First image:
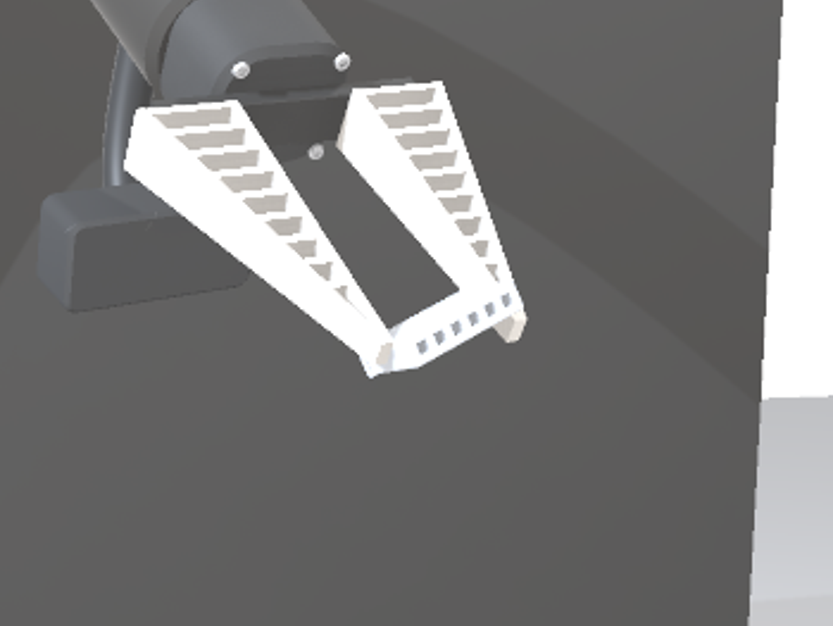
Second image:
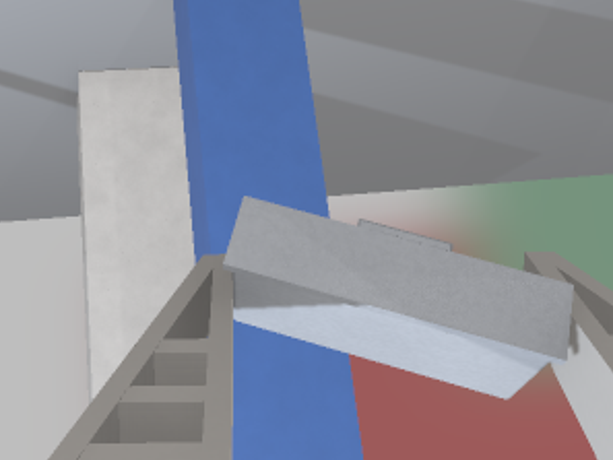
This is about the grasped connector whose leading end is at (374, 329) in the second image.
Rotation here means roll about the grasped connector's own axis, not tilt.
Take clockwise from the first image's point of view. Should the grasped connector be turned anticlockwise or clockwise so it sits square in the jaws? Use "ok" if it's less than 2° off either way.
clockwise
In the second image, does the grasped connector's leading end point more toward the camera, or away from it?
away
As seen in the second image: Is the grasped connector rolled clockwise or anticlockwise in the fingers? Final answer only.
clockwise
